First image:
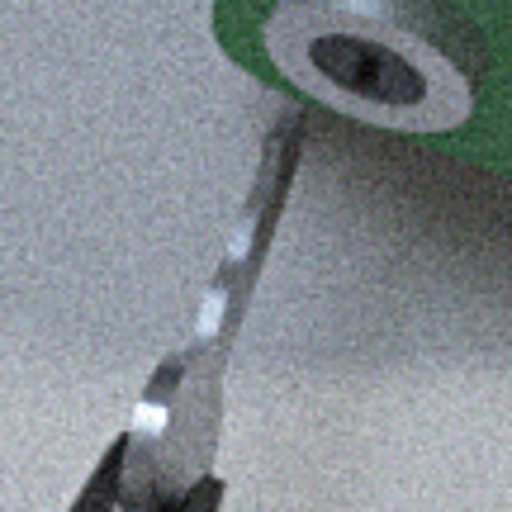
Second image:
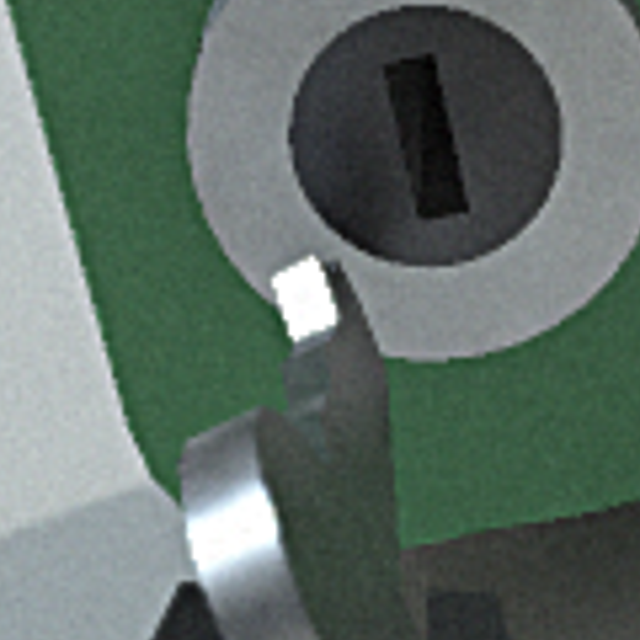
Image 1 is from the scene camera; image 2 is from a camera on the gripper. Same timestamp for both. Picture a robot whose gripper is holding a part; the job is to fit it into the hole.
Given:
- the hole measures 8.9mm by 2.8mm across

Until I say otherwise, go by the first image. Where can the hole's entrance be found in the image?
[367, 69]

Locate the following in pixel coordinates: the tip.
[295, 110]

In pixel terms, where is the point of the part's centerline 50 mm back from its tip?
[155, 499]

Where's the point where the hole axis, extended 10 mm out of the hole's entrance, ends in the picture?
[336, 143]

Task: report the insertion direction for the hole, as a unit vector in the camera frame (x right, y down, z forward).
[0.36, -0.79, 0.50]

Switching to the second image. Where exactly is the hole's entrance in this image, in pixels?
[426, 138]

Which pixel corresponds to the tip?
[328, 288]

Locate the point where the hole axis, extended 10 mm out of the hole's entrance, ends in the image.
[424, 203]

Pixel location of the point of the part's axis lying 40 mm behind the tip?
[340, 621]

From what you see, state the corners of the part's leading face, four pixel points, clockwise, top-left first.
[297, 277], [337, 258], [359, 299], [319, 318]

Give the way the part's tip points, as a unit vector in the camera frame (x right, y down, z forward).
[-0.08, -0.46, 0.88]

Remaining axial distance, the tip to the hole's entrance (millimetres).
5.5 mm

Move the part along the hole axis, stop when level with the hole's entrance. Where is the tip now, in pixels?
[331, 251]

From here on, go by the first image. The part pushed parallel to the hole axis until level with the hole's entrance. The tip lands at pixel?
[312, 71]

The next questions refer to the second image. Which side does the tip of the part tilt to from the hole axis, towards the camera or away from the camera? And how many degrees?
Away, 1°

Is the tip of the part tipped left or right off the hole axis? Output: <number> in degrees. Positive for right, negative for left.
-3

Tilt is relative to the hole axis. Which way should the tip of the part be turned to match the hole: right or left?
Right

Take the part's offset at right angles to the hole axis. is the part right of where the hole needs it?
no

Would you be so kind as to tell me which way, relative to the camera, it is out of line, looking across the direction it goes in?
Away from the camera

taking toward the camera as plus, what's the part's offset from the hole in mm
-6.7 mm

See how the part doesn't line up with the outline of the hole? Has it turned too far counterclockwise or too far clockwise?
counterclockwise
